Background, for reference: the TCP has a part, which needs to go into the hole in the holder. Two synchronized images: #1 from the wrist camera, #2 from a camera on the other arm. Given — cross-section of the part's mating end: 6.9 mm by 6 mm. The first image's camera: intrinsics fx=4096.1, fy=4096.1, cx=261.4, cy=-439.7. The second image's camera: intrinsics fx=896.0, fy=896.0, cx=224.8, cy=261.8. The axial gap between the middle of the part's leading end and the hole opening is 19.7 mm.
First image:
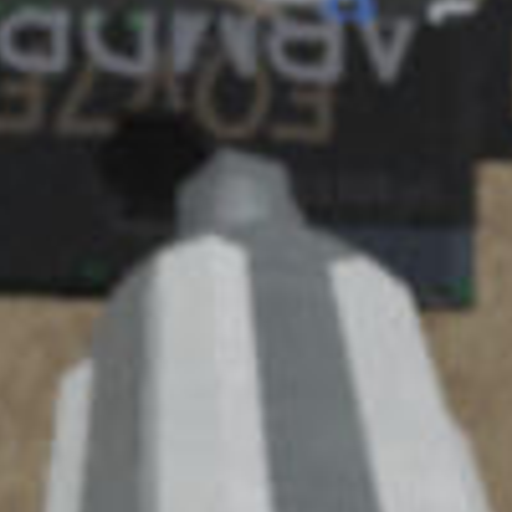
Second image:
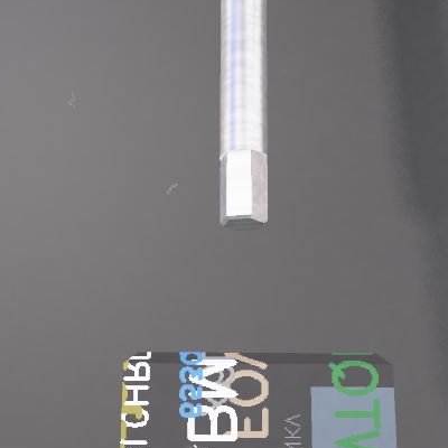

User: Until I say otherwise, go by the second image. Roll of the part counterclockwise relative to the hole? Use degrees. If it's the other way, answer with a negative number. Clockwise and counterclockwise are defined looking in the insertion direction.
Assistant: -14.3

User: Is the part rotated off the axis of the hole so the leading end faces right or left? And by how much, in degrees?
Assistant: 0.0°

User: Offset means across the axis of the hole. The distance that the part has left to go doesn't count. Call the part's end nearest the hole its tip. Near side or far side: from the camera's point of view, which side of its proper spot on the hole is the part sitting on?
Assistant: Near side

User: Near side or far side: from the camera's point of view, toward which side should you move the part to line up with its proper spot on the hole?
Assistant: Far side
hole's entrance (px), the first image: (152, 170)
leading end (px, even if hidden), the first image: (238, 208)
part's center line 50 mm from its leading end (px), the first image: (257, 403)
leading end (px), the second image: (243, 224)
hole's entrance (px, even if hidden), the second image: (279, 365)
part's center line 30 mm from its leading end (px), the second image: (243, 34)
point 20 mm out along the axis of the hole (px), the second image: (277, 225)
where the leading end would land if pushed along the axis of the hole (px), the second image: (243, 363)
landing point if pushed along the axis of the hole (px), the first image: (232, 152)
